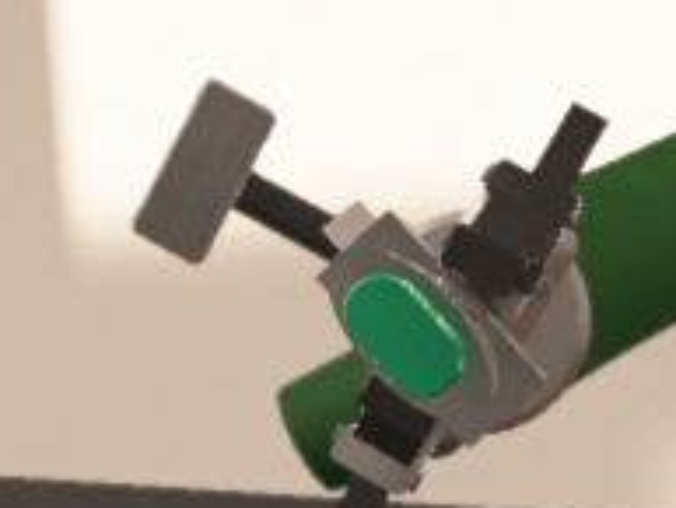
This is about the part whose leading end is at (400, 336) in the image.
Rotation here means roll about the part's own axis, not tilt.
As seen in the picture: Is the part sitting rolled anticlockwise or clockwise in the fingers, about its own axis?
clockwise
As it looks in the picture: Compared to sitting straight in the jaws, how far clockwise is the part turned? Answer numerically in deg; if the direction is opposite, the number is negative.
18
